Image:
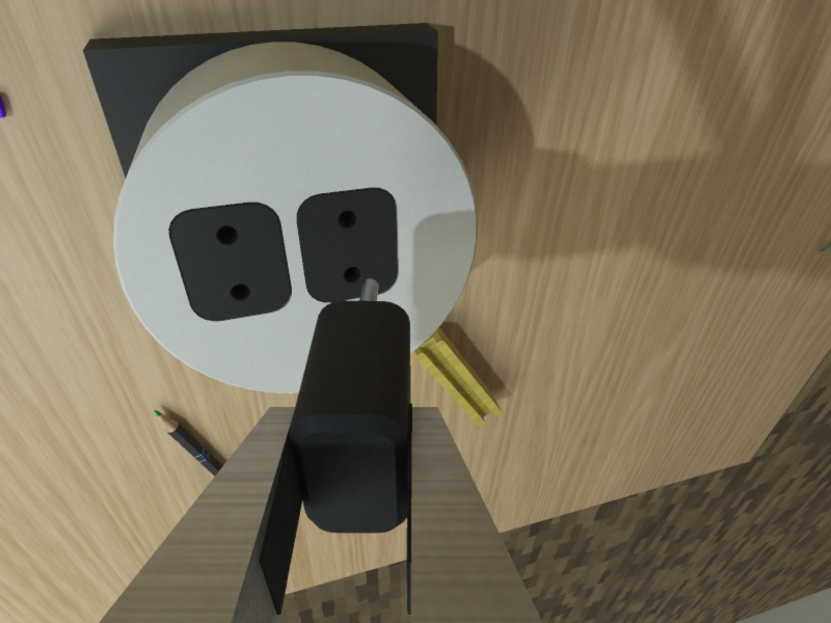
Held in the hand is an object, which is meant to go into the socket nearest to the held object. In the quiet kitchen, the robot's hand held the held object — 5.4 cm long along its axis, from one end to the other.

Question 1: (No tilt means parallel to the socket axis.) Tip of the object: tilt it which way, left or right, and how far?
16.7° to the left
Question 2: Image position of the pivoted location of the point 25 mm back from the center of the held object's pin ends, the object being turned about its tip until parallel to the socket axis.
(395, 373)
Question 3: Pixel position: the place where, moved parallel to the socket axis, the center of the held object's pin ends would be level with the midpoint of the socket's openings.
(352, 264)
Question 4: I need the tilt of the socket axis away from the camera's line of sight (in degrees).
29.5 degrees
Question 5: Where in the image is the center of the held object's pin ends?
(372, 314)
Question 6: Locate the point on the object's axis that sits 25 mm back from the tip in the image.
(364, 379)
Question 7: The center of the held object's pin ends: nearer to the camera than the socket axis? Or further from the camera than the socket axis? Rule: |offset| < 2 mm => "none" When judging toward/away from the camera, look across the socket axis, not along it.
Further
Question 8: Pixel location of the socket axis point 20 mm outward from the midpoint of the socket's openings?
(364, 281)
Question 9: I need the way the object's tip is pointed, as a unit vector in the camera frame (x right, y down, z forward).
[0.01, -0.60, 0.80]
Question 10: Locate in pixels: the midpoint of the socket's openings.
(350, 248)
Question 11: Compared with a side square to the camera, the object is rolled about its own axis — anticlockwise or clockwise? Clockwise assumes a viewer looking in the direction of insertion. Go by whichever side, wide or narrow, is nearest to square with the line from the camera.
Anticlockwise
